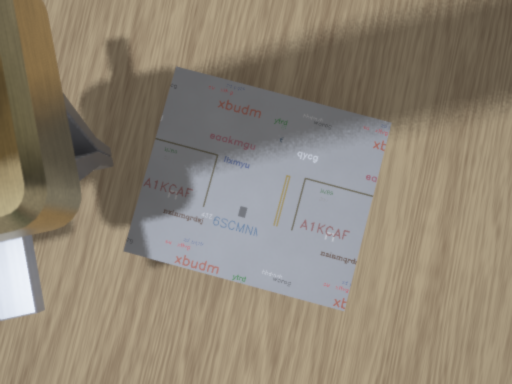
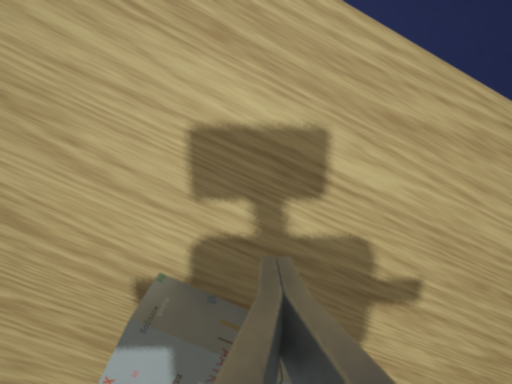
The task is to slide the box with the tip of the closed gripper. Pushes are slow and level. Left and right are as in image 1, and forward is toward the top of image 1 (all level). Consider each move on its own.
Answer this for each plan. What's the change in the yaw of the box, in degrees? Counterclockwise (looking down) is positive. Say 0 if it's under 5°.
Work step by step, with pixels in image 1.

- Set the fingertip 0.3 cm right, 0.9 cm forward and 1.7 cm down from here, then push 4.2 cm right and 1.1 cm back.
Center of mass: [258, 188]
Path: [107, 148] to [181, 168]
The line of the push goes through the center of mass.
That leaves almost no lever to turn it.
Answer: 0

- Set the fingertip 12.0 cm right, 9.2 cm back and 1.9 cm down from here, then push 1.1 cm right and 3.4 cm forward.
Center of mass: [258, 188]
Path: [313, 330] to [333, 268]
Looking along the push, its line passes 5.4 cm right of the center of mass.
Pushing on the right turns it counterclockwise.
Answer: 16

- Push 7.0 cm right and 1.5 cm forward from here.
Center of mass: [258, 188]
Path: [90, 161] to [222, 133]
Looking along the push, its line passes 3.2 cm left of the center of mass.
Pushing on the left turns it clockwise.
Answer: -21

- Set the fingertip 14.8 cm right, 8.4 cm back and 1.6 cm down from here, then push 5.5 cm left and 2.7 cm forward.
Center of mass: [258, 188]
Path: [364, 316] to [265, 266]
Looking along the push, its line passes 3.7 cm left of the center of mass.
Pushing on the left turns it clockwise.
Answer: -25

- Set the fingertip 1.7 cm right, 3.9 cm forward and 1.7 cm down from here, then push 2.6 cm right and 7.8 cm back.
Center of mass: [258, 188]
Path: [133, 97] to [176, 233]
Looking along the push, its line passes 5.1 cm right of the center of mass.
Pushing on the right turns it counterclockwise.
Answer: 24

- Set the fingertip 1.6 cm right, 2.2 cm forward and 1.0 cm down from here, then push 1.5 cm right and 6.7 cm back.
Center of mass: [258, 188]
Path: [128, 124] to [153, 244]
Looking along the push, its line passes 6.3 cm right of the center of mass.
Pushing on the right turns it counterclockwise.
Answer: 18

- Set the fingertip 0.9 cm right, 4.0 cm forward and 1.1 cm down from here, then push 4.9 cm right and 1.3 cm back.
Center of mass: [258, 188]
Path: [115, 93] to [203, 117]
Looking along the push, its line passes 3.1 cm left of the center of mass.
Pushing on the left turns it clockwise.
Answer: -12

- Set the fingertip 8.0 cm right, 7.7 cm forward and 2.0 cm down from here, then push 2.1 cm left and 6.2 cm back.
Center of mass: [258, 188]
Path: [242, 34] to [205, 138]
Looking along the push, its line passes 3.8 cm right of the center of mass.
Pushing on the right turns it counterclockwise.
Answer: 23
